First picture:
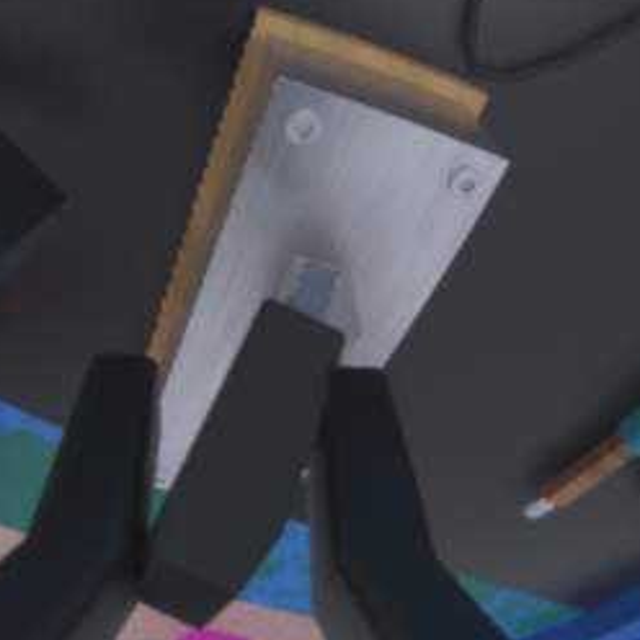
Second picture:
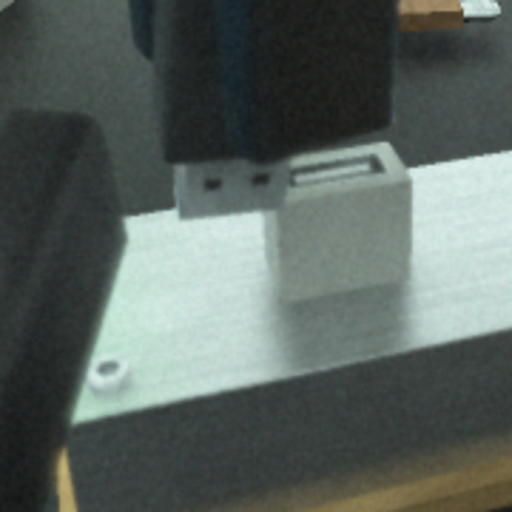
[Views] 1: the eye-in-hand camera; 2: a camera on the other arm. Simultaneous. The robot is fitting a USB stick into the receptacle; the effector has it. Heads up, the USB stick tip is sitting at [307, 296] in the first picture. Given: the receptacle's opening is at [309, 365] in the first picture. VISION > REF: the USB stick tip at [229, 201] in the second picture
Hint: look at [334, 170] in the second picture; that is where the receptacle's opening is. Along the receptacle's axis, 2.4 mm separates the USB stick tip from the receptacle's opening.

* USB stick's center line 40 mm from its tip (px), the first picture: [193, 566]
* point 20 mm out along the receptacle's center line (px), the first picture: [317, 476]
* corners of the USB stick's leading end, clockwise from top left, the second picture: [173, 191], [276, 180], [285, 210], [179, 222]
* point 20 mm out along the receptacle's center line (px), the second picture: [330, 21]
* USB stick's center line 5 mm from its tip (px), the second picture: [232, 171]
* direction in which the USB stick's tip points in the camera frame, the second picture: [-0.14, 0.75, 0.64]
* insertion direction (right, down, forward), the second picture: [0.02, 0.90, 0.43]
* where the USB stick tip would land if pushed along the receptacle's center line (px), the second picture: [230, 218]
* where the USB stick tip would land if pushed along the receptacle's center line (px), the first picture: [306, 285]
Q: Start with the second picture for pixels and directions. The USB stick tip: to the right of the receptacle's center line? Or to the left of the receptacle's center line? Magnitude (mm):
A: left, 13 mm
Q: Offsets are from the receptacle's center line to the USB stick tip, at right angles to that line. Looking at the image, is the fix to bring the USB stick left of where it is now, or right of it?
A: The fix is to bring it right.
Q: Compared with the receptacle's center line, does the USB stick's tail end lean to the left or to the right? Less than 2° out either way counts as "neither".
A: right
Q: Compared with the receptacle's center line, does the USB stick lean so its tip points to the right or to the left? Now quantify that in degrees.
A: left, 8°
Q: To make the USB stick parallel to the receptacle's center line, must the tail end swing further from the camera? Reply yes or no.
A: yes
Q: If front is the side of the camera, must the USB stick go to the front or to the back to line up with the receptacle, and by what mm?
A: To the back, 9 mm.
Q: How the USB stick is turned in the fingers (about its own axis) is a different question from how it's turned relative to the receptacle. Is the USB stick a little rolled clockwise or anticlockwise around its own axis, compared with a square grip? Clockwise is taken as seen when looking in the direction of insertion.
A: clockwise
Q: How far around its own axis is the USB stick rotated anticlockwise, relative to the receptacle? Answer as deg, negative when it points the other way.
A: 0
